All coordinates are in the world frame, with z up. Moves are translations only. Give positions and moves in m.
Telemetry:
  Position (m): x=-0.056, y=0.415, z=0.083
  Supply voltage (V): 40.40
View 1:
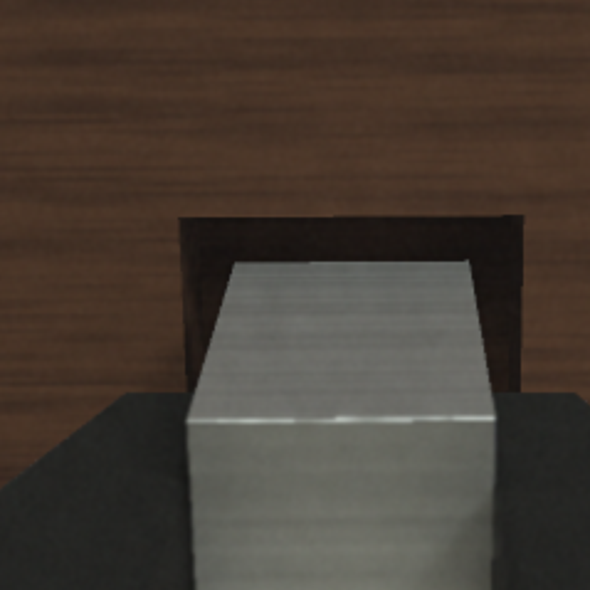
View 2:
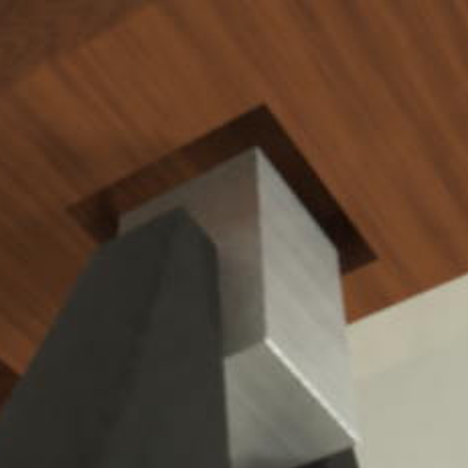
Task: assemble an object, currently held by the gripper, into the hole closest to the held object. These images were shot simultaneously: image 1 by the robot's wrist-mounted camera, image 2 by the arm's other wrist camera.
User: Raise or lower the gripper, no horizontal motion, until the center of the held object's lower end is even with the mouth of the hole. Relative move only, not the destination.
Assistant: x=0.000, y=0.000, z=0.000

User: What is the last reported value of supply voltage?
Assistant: 40.40 V
